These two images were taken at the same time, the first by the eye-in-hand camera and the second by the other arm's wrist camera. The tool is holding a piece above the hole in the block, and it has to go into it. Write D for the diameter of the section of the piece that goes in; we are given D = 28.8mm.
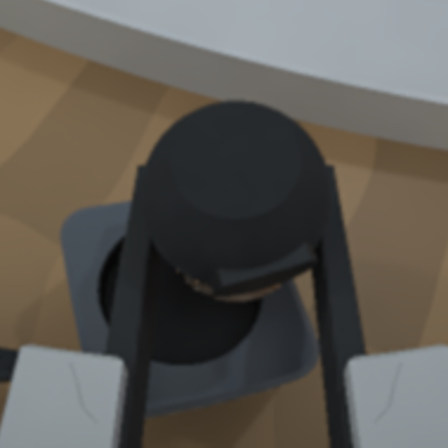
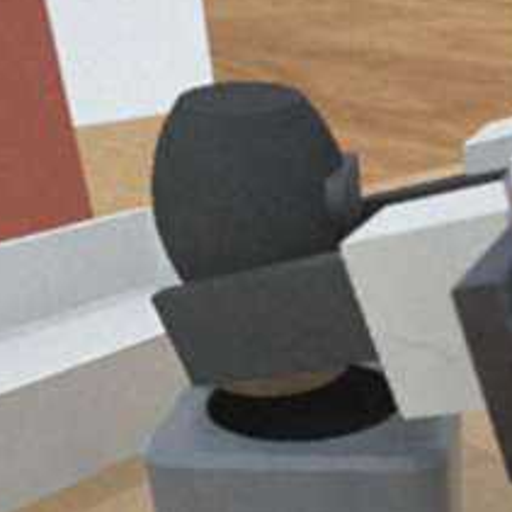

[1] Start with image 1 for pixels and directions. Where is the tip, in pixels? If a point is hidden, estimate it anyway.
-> (235, 239)
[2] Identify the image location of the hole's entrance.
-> (180, 289)
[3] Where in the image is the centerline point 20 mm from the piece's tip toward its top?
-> (235, 210)
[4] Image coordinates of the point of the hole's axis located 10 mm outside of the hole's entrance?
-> (180, 278)
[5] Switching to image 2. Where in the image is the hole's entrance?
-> (306, 398)
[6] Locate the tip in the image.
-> (276, 358)
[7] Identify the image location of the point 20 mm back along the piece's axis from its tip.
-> (261, 251)
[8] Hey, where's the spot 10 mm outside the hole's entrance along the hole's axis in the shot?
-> (300, 342)
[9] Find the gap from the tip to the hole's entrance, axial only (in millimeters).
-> 1.4
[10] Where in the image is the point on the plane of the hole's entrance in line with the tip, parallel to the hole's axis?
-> (276, 365)
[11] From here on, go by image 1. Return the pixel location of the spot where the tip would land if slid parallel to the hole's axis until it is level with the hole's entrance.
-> (235, 240)
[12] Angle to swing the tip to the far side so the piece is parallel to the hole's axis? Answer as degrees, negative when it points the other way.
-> -3
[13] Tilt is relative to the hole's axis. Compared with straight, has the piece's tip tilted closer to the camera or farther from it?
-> Farther from the camera.
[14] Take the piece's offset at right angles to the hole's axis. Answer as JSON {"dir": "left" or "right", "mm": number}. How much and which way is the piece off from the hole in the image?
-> {"dir": "right", "mm": 9.5}
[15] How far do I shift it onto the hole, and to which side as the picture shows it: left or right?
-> 9.5 mm to the left
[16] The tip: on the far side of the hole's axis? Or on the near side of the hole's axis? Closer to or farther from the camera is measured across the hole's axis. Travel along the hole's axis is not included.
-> Far side
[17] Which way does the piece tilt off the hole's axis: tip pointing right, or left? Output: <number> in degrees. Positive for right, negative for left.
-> 4
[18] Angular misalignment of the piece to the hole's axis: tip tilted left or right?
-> Right
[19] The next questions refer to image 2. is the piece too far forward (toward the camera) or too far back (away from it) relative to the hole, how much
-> too far back, 15.7 mm
